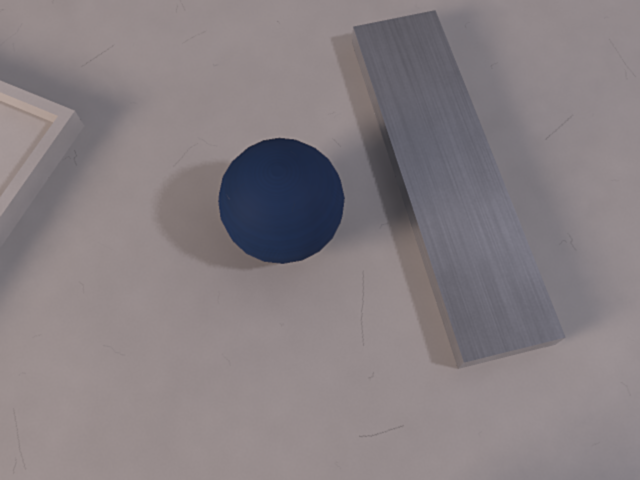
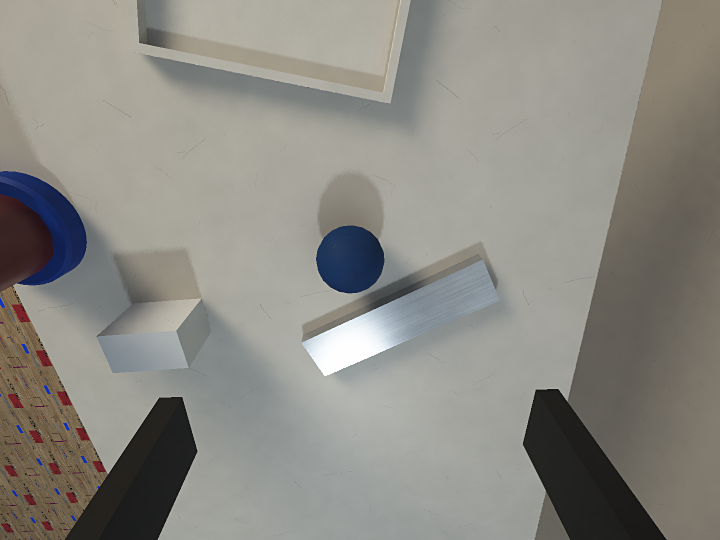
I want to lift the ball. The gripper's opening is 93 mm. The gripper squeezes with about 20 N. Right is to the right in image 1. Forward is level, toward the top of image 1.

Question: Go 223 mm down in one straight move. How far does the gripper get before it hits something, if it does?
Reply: About 217 mm
